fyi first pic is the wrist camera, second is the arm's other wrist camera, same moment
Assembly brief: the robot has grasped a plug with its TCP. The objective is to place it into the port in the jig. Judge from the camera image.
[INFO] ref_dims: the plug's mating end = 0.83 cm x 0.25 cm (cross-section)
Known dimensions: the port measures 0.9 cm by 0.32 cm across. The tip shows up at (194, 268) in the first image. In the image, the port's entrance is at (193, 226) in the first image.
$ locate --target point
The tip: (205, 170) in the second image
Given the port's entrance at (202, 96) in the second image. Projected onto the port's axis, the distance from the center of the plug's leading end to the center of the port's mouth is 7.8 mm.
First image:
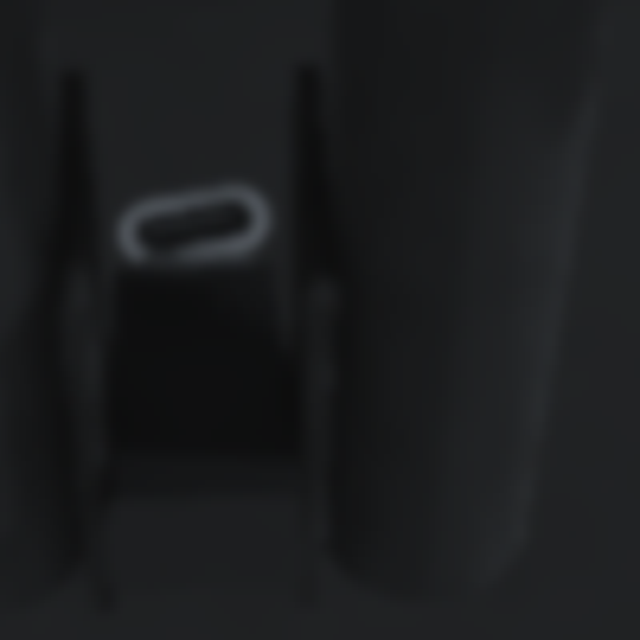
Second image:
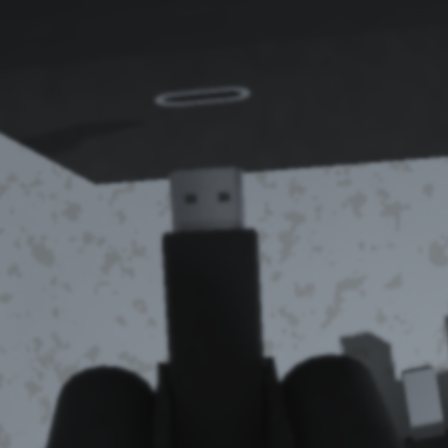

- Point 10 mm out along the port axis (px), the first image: (195, 285)
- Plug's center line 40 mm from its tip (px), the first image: (203, 497)
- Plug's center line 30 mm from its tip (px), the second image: (219, 437)
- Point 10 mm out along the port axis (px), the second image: (207, 191)
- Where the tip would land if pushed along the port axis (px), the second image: (202, 95)
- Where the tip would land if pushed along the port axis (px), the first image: (193, 223)

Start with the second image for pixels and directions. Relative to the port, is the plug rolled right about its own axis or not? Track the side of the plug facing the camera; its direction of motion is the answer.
Yes

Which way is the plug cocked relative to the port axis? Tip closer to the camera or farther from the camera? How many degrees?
Farther, 6°

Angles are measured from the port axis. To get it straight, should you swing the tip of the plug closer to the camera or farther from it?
closer
